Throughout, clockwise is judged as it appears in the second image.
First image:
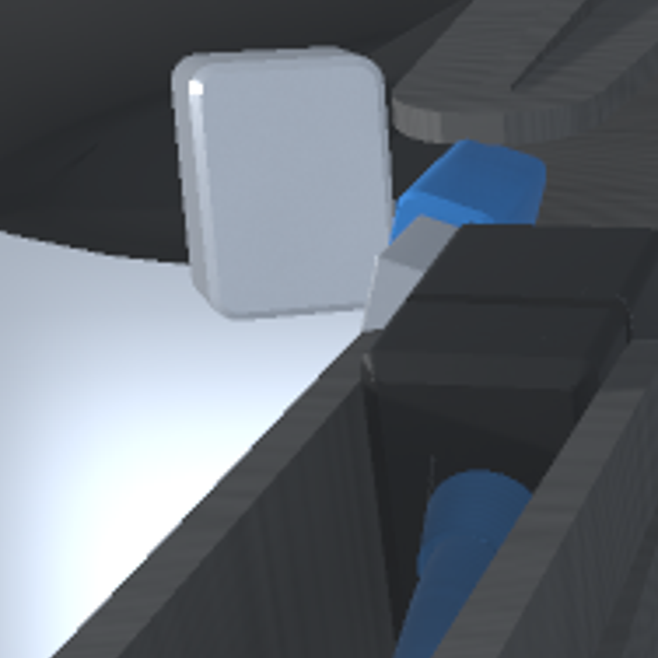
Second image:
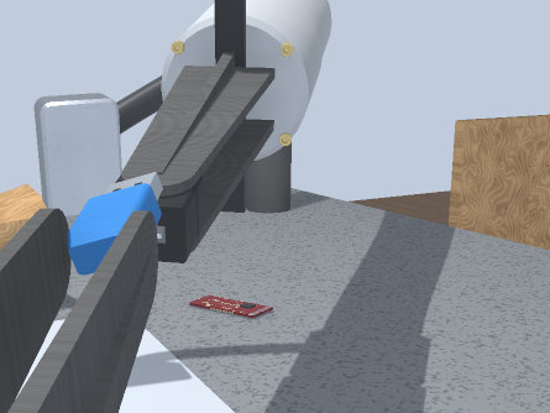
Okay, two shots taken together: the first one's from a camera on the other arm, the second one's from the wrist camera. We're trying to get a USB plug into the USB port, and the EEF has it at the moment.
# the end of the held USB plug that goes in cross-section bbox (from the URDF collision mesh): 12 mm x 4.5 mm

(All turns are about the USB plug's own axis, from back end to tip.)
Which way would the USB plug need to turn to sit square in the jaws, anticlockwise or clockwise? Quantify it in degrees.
Clockwise, 17 degrees
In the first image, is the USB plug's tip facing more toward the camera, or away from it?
Toward
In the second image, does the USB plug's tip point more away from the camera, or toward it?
Away
